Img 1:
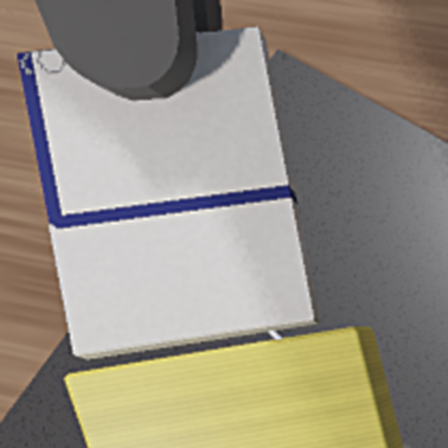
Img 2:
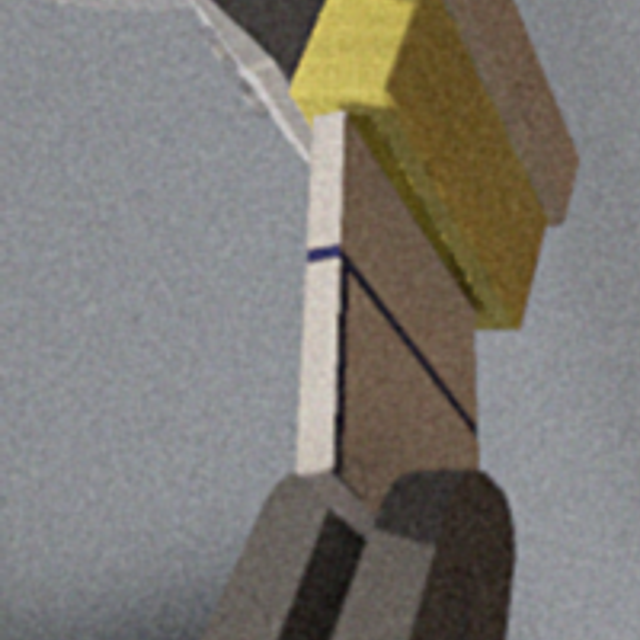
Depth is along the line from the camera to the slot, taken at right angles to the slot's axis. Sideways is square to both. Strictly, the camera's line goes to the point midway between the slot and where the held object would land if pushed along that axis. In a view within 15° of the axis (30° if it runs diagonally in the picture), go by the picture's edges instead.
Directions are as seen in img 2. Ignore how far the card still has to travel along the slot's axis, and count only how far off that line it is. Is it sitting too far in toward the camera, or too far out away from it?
Too far in toward the camera

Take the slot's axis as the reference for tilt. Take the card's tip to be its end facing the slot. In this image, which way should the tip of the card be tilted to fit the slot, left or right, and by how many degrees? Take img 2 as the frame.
Right, 12 degrees

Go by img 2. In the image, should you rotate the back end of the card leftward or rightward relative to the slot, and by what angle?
Leftward, 12°

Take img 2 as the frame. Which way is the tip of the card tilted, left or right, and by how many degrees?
Left, 12 degrees

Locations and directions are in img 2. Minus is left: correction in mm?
1.2 mm
